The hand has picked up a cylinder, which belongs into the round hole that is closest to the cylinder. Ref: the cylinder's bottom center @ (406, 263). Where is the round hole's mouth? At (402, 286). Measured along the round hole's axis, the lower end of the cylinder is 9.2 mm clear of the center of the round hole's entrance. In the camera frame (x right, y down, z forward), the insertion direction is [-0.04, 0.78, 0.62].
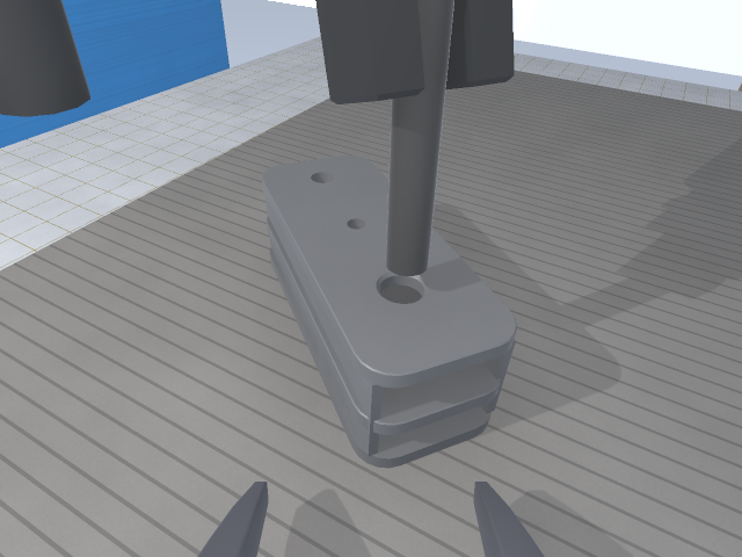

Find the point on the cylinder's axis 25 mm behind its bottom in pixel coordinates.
(412, 181)
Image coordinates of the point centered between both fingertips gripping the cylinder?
(420, 93)
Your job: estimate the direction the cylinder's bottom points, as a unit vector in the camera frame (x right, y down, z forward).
[-0.01, 0.81, 0.59]
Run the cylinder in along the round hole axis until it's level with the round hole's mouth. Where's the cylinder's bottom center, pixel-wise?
(404, 289)
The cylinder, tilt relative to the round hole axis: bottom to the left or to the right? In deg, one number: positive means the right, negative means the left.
+2
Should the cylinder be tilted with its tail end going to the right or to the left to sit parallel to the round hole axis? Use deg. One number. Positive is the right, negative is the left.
+2
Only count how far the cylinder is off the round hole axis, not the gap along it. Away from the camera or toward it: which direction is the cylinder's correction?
Away from the camera.
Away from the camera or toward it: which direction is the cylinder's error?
Toward the camera.
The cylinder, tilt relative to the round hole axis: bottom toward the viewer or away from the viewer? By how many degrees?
2 degrees toward
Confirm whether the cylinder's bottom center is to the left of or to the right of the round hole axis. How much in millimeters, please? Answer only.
0.7 mm right
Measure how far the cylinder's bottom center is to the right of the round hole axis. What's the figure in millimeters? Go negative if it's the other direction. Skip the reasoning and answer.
+0.7
